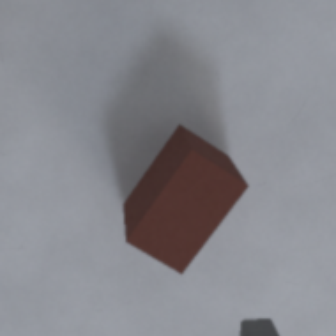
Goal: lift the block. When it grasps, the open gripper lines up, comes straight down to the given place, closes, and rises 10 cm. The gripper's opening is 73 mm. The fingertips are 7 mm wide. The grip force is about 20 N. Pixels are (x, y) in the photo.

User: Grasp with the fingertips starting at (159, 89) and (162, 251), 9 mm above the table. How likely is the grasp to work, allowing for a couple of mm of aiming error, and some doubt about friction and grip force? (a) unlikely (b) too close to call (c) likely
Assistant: b
